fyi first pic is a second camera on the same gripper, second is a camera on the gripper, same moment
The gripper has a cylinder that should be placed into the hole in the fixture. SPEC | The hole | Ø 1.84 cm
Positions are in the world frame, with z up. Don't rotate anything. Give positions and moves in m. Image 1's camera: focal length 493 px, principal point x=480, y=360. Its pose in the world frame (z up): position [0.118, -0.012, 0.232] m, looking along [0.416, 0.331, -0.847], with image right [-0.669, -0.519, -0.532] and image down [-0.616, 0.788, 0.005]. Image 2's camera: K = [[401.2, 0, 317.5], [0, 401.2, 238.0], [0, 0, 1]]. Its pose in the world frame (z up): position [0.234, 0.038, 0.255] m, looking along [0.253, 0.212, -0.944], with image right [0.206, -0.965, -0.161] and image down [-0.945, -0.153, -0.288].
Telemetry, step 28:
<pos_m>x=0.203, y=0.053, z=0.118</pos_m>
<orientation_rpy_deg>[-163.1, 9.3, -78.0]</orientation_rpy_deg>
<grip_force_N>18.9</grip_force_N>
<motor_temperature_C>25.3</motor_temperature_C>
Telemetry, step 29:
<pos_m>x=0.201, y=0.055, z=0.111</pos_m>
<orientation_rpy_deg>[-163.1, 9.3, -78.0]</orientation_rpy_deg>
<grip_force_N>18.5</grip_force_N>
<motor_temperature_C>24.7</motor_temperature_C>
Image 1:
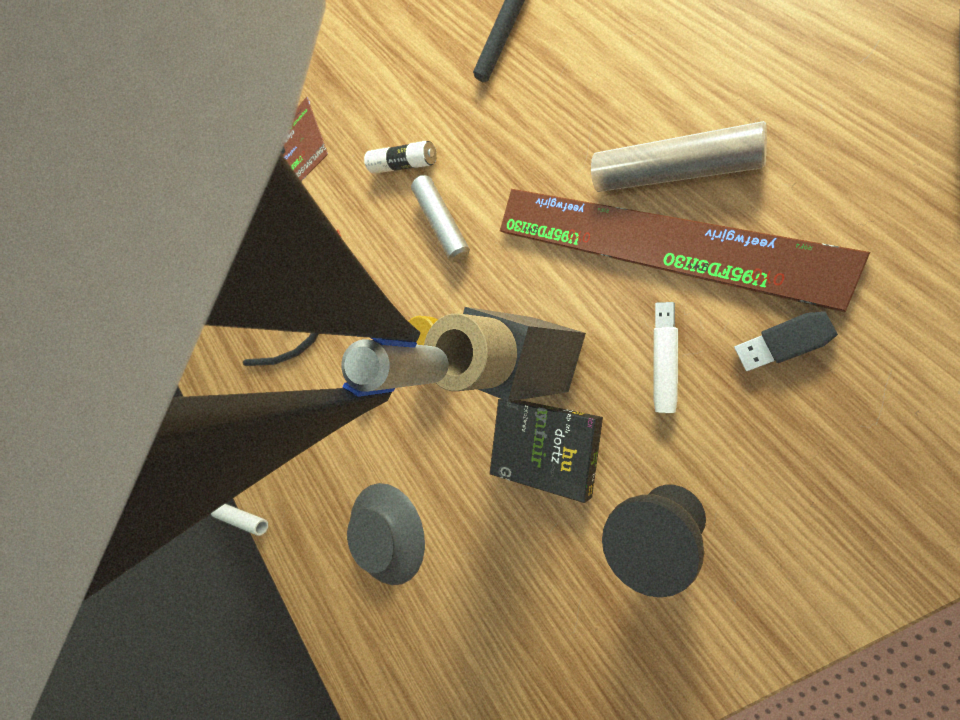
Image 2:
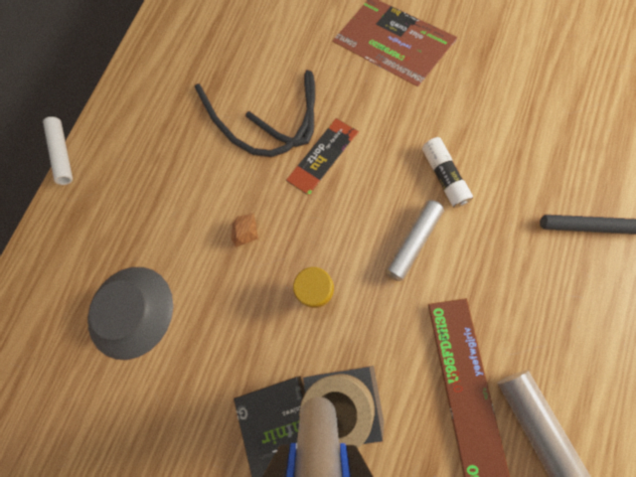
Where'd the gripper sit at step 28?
x=0.203, y=0.053, z=0.118

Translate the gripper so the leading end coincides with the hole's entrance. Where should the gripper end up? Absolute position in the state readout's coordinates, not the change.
x=0.201, y=0.049, z=0.103

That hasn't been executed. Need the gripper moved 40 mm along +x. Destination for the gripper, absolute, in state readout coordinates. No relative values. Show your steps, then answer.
Now at x=0.201, y=0.055, z=0.111
Move by x=0.040, y=0.000, z=0.000
x: 0.201 + 0.040 = 0.241
y: 0.055 + 0.000 = 0.055
z: 0.111 + 0.000 = 0.111
So: x=0.241, y=0.055, z=0.111

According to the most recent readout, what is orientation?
[-163.1, 9.3, -78.0]
